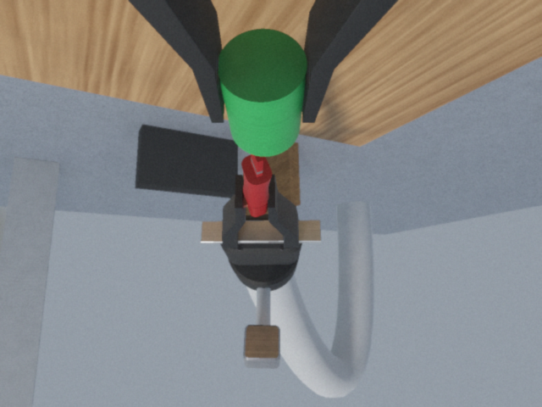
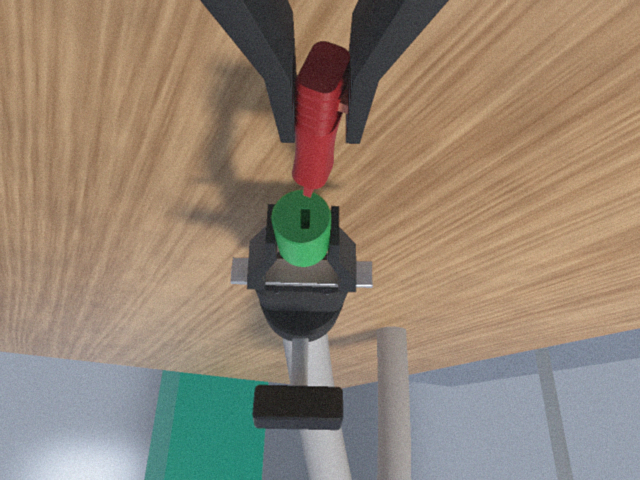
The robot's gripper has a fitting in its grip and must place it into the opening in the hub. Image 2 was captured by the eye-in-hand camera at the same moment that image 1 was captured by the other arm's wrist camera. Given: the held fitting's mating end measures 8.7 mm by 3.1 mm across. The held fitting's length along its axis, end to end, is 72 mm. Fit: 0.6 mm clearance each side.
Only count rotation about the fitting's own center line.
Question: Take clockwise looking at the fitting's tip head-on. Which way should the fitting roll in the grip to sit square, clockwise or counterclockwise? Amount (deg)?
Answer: 21° clockwise

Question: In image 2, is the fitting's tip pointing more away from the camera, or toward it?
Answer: away

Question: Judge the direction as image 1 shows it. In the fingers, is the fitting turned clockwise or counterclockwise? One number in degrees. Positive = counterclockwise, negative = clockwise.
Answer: +21

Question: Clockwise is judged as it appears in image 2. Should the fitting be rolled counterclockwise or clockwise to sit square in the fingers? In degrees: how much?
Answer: 21° counterclockwise
